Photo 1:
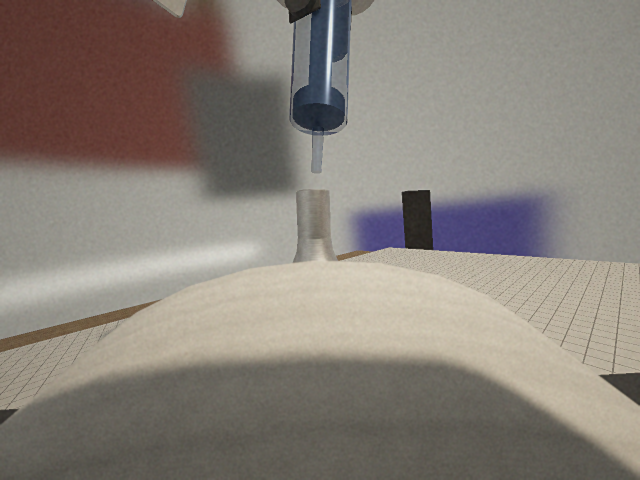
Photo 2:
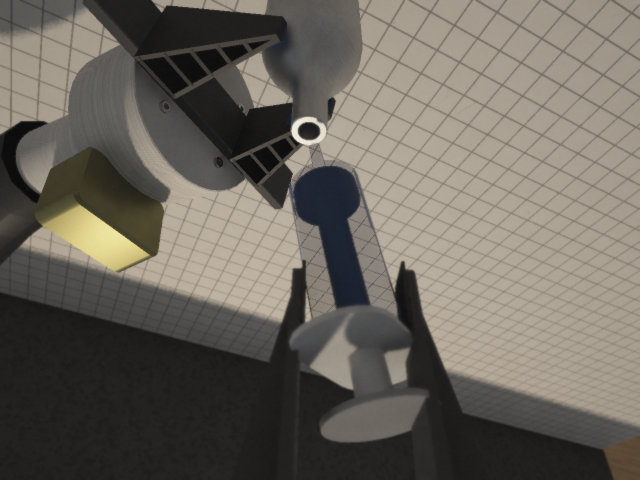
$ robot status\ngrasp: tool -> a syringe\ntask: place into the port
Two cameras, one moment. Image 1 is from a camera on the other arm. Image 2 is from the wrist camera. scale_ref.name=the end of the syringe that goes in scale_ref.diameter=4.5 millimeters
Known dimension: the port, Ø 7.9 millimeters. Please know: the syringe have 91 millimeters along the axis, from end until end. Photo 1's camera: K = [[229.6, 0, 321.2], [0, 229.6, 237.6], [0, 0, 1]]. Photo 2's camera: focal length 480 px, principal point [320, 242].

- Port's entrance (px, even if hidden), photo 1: [312, 190]
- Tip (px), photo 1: [316, 172]
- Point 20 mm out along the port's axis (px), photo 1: [310, 134]
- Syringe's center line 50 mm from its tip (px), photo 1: [321, 43]
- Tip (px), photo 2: [314, 146]
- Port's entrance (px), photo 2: [309, 131]
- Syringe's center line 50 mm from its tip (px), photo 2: [343, 267]
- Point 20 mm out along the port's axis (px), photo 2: [307, 172]
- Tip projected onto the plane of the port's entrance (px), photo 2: [314, 133]
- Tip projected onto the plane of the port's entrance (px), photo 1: [317, 190]

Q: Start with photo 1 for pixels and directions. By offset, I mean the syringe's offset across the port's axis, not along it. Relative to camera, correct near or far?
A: Near

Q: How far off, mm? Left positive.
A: -1.6 mm

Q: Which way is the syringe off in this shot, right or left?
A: It's off to the right.

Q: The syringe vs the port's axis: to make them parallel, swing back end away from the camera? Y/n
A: No

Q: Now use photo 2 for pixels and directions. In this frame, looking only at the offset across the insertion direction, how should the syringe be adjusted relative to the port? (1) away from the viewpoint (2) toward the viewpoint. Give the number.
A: 2

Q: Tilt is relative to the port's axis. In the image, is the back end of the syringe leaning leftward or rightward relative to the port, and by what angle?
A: Rightward, 9.8°

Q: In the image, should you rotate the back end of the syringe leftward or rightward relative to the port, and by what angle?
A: Leftward, 9.8°
